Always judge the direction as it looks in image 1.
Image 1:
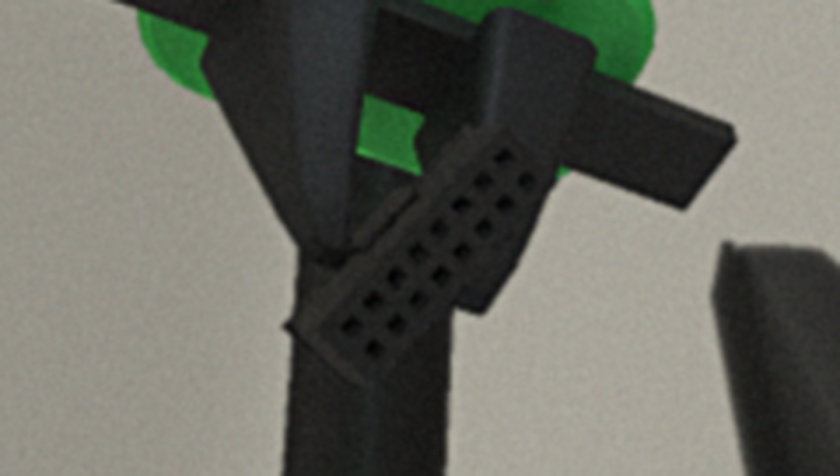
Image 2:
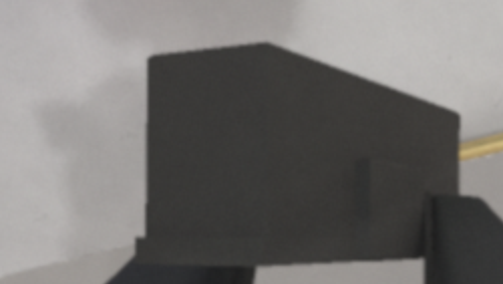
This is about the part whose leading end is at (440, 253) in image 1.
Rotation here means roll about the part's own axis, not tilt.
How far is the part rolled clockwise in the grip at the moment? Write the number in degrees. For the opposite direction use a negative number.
26

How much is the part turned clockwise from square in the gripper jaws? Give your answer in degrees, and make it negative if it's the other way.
26
